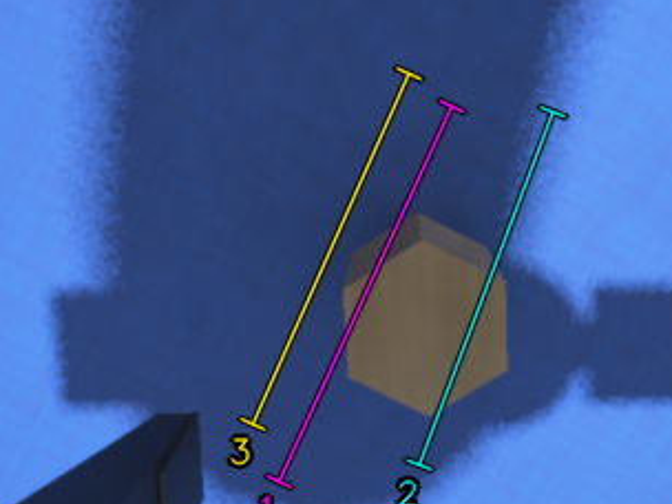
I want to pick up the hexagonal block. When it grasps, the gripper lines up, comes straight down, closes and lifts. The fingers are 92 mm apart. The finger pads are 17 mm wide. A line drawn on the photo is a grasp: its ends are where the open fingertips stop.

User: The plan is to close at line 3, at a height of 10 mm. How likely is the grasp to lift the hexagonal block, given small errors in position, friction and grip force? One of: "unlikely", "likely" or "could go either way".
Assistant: unlikely
